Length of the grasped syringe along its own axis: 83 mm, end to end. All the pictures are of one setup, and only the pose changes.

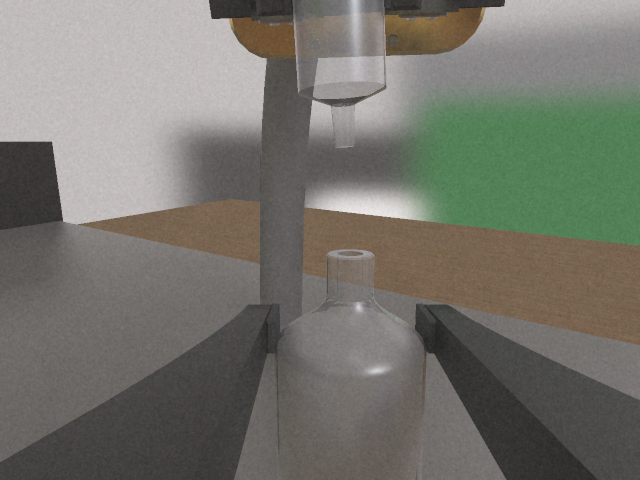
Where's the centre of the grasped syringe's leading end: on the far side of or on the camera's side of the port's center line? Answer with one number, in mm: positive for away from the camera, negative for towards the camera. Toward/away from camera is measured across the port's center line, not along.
0.0
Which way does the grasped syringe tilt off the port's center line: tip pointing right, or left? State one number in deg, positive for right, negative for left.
3
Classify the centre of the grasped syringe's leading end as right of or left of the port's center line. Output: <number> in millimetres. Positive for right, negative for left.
-1.5
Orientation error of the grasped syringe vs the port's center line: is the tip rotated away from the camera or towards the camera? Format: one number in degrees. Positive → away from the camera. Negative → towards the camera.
0
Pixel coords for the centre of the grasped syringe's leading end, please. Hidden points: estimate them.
(344, 146)

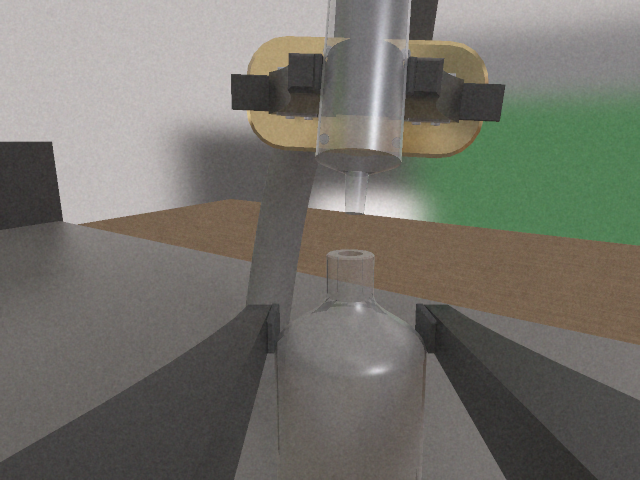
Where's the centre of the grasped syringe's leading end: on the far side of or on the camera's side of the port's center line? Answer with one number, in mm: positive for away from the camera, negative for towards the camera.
-2.1
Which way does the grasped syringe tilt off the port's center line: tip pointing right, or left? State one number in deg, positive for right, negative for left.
-3
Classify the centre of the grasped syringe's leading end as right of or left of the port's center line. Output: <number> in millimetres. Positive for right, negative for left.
0.8
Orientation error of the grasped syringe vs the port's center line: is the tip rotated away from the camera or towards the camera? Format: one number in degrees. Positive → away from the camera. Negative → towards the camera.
-15
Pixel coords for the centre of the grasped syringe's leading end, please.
(354, 213)
